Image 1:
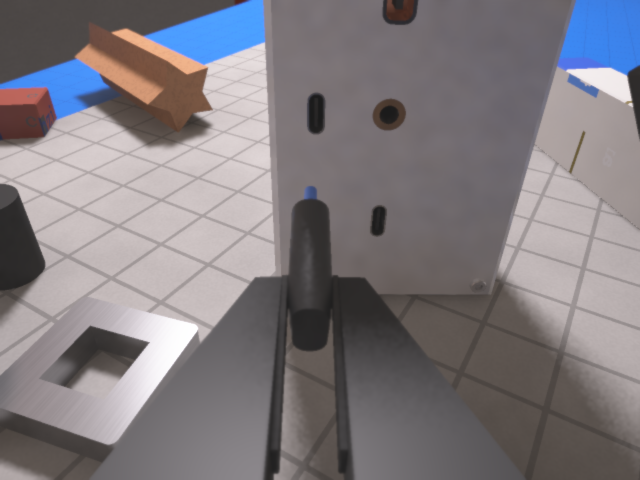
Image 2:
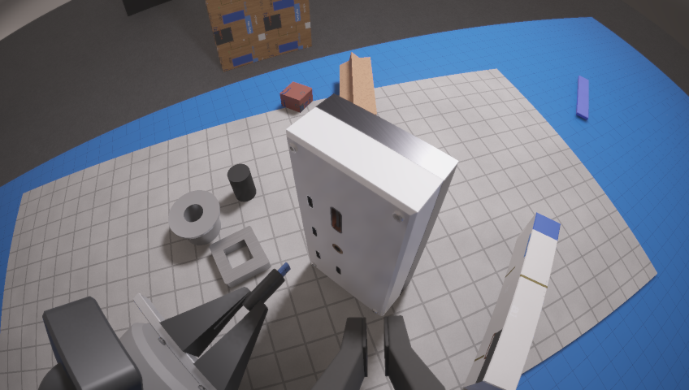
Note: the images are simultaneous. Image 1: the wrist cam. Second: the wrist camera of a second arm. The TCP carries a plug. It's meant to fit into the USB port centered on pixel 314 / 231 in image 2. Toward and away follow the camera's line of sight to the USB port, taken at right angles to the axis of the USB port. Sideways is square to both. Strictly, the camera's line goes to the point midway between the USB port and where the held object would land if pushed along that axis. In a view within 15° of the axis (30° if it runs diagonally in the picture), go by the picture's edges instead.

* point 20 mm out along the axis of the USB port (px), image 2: [289, 257]
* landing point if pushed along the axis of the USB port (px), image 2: [314, 239]

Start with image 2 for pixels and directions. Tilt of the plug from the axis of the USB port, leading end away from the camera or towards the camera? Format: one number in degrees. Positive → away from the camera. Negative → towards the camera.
-3
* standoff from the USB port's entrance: 21 mm
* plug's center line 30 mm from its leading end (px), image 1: [309, 314]
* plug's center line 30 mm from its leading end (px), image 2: [250, 304]
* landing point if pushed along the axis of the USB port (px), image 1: [311, 154]
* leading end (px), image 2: [288, 265]

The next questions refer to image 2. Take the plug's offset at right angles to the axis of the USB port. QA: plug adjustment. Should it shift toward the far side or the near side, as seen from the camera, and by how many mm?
Near side, 10 mm

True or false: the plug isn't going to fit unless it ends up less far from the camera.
True
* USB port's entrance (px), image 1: [316, 114]
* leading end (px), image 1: [310, 202]
